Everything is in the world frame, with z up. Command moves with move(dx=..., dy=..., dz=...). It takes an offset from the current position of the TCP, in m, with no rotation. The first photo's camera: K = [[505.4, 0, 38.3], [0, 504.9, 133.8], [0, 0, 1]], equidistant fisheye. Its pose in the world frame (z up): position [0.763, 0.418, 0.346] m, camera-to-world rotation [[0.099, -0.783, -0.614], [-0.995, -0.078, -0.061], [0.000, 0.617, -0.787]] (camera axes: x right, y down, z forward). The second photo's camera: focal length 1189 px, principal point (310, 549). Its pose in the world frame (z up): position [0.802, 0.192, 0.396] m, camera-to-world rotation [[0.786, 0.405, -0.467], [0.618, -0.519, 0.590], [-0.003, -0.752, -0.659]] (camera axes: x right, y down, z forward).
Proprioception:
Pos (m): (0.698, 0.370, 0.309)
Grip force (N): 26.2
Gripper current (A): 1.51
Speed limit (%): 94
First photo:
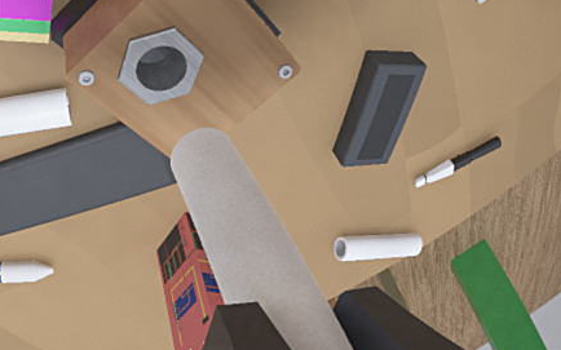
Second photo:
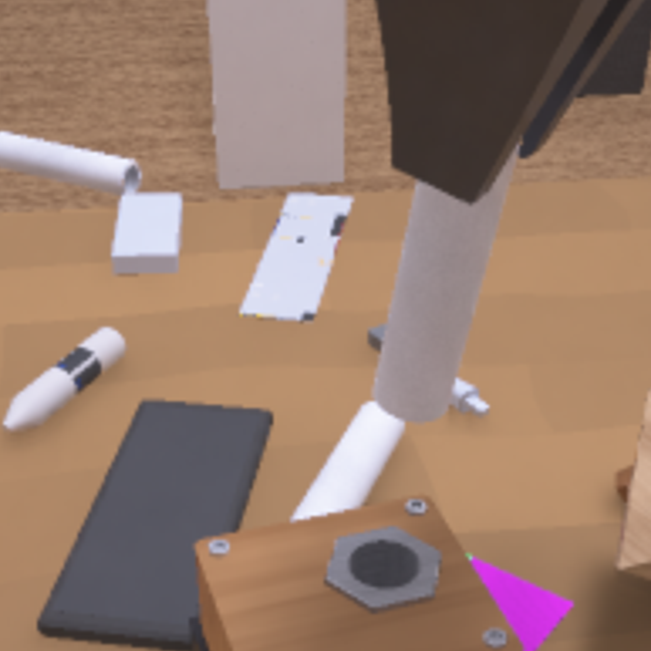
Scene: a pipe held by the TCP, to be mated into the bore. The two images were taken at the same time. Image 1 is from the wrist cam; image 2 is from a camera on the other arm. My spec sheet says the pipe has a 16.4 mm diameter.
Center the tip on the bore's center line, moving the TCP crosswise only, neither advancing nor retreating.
move(dx=-0.004, dy=0.000, dz=0.000)
